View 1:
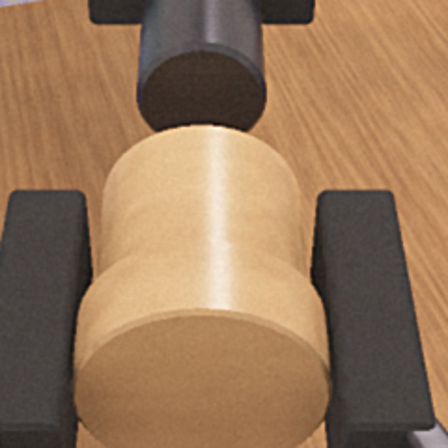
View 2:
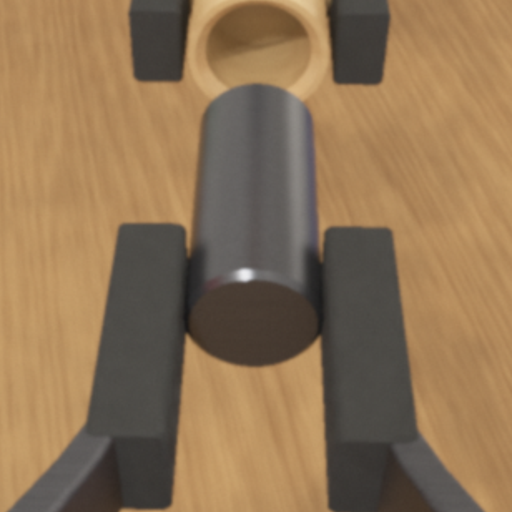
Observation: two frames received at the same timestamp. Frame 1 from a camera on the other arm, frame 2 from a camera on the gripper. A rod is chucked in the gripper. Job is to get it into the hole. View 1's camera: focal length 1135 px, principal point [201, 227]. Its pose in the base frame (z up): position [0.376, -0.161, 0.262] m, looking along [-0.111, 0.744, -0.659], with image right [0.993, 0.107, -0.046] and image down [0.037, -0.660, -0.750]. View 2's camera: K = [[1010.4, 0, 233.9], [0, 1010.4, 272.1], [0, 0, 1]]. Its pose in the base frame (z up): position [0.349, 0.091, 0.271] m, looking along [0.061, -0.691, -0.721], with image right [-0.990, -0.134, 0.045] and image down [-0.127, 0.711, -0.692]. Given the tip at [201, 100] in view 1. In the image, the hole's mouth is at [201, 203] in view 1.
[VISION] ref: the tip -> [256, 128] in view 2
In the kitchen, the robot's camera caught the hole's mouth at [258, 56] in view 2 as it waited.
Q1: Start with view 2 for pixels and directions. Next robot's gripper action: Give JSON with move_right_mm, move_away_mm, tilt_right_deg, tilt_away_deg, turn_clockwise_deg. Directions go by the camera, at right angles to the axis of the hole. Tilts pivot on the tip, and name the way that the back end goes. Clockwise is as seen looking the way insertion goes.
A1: {"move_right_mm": 0.0, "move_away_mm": 0.0, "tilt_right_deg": 0, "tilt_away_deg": 0, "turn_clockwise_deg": 0}
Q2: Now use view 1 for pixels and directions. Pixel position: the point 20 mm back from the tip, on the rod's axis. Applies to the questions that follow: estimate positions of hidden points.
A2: [201, 19]
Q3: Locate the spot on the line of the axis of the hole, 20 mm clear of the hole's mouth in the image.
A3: [201, 104]
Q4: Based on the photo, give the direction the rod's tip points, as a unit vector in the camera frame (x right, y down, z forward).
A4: [0.00, 0.69, -0.73]
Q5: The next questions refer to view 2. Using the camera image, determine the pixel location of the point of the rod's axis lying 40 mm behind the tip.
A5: [253, 313]
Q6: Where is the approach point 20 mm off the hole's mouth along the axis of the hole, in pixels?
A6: [257, 125]
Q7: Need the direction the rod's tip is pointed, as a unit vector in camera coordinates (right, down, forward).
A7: [0.03, -0.70, 0.72]
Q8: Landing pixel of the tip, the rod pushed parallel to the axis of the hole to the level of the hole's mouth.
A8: [258, 56]
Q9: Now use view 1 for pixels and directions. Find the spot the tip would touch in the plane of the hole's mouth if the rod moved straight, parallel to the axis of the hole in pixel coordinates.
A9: [201, 203]
